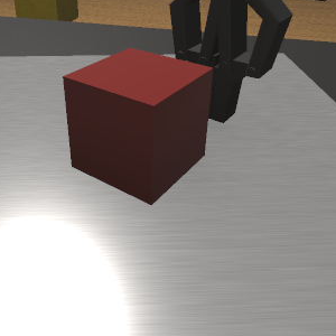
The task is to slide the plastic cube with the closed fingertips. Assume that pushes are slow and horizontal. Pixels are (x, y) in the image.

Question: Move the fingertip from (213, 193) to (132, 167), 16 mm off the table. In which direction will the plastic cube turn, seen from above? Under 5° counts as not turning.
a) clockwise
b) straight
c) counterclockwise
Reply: a
